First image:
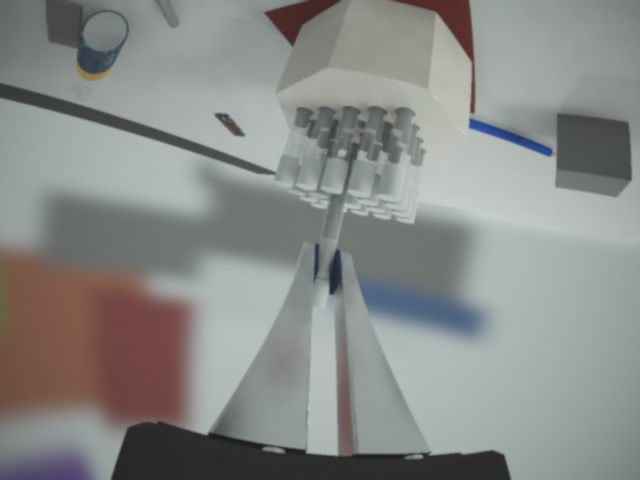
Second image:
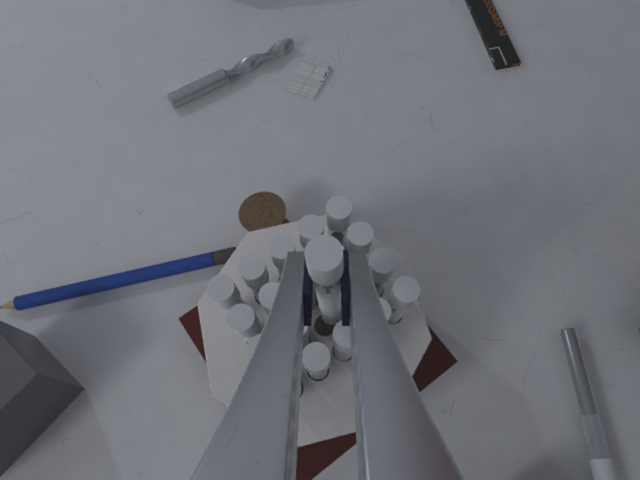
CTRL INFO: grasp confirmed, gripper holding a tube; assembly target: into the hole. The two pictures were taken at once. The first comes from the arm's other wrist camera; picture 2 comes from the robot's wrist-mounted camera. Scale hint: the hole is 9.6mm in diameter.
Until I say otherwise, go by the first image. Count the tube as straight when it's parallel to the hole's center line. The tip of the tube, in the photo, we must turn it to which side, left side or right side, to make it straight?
right
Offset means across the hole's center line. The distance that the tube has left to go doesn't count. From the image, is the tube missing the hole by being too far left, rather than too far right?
Yes
